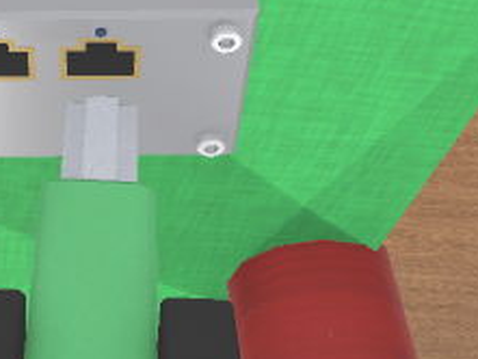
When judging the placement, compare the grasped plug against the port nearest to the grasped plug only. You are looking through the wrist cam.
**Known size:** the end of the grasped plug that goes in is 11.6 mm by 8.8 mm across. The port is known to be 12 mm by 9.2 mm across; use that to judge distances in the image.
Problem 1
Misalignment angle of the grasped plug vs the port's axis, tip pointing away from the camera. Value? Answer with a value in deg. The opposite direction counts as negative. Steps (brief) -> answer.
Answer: If it were straight, the grasped plug would be seen about 56° from end-on
It's seen about 55° from end-on
Its back end leans 56 - 55 = 1° nearer to the camera, so its tip points further from the camera
Answer: 1
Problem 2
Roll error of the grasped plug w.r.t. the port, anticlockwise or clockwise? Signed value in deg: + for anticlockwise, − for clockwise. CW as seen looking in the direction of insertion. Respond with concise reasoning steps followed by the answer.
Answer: Across its tip, its midline runs from (67, 113) to (136, 117)
Matched to the port, that would run from (67, 114) to (136, 116)
So it's rolled about 1° clockwise
Answer: -1
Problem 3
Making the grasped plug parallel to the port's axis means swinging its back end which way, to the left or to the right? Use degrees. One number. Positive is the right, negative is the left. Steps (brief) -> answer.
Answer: Tip at (101, 115)
30 mm back along its center line: (93, 301)
If it were straight, that would be at (105, 301)
The difference has a component of 12.3 px to the left
At about 7.15 px/mm, that's 12.3 / 7.15 = 1.7 mm
Its back end leans asin(1.7 / 30) = 3° that way, so its tip points to the right
Answer: 3
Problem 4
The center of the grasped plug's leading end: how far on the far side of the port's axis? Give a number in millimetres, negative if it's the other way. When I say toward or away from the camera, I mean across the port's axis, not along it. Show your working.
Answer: Tip at (101, 115), port at (100, 63)
Gap along the axis ≈ 10.7 mm
Pushed straight in, it lands at (100, 62)
Its miss has a component of 0.2 px nearer to the camera
Scale that way ≈ 3.56 px/mm
Offset = 0.2 / 3.56 = 0.1 mm
Answer: -0.1
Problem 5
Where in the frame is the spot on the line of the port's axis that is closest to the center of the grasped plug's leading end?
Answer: (101, 115)
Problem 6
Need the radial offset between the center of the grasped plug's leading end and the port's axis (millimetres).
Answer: 0.1
